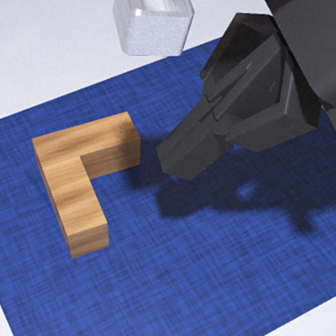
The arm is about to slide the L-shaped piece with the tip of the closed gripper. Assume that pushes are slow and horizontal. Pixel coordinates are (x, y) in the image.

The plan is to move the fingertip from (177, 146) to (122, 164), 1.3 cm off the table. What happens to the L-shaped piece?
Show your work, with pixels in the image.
In the image, it goes mostly left.
The center of mass is at (82, 175).
The push's line passes through the center of mass.
Pushing left, through the center of mass, slides it with almost no turn.
Answer: It slides along with almost no turn.
